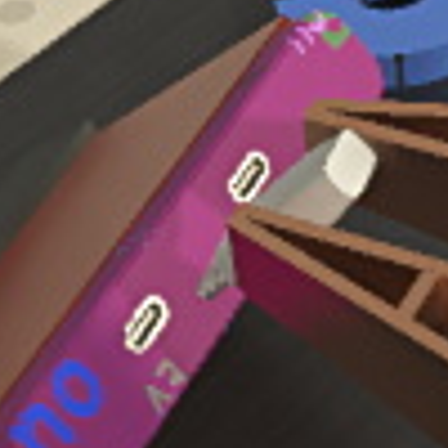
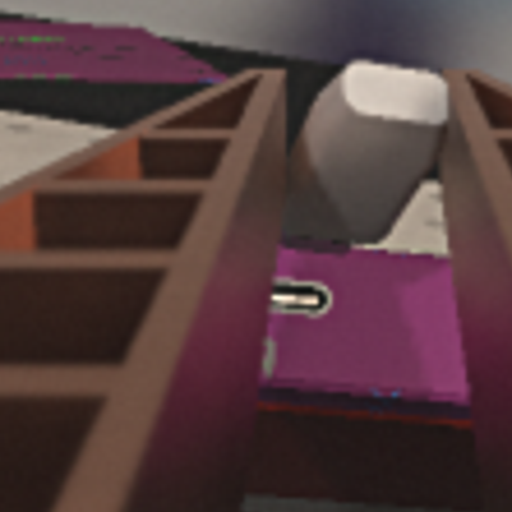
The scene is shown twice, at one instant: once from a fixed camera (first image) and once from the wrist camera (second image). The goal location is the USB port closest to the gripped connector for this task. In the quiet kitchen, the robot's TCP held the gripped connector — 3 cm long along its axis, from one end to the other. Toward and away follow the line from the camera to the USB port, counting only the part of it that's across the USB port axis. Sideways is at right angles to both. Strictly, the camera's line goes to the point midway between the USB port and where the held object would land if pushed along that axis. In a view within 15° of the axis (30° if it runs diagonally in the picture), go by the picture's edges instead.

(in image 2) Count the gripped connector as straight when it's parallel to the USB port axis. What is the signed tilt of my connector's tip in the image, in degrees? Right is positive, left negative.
-5°
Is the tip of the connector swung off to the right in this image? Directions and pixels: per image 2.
No.
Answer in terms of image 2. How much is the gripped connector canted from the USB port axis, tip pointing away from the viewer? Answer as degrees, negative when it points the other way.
-8
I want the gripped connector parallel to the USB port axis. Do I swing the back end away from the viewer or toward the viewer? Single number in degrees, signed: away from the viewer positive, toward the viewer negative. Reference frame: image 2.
-8
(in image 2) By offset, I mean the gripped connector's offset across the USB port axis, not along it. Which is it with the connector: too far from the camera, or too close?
Too far from the camera, 1 mm.
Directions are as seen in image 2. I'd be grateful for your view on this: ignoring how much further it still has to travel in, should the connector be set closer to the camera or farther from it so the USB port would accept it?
closer
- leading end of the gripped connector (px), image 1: [211, 280]
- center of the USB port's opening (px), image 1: [145, 324]
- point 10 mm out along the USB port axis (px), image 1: [190, 300]
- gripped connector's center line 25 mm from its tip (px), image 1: [327, 182]
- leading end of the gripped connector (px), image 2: [313, 242]
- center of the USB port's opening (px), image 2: [291, 296]
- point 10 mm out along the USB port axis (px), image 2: [301, 267]
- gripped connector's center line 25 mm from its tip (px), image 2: [382, 120]
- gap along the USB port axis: 15 mm
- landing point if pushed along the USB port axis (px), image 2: [296, 289]
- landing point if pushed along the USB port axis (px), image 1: [143, 316]
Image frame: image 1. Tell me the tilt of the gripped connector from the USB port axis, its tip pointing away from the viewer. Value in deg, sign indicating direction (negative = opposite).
-4
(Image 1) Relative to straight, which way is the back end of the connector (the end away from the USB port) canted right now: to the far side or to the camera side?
Far side
